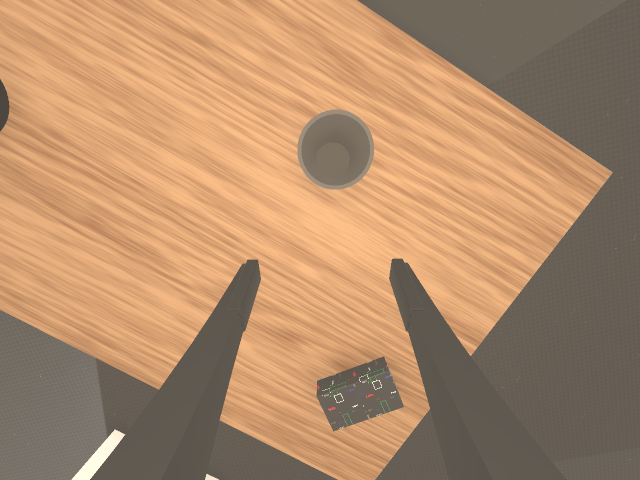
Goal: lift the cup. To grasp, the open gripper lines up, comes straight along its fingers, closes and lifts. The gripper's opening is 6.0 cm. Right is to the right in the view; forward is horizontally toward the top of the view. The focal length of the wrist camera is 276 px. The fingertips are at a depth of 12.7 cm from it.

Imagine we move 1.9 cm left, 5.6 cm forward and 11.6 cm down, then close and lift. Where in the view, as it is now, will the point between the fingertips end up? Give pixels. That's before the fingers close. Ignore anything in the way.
(301, 164)

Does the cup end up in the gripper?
No.
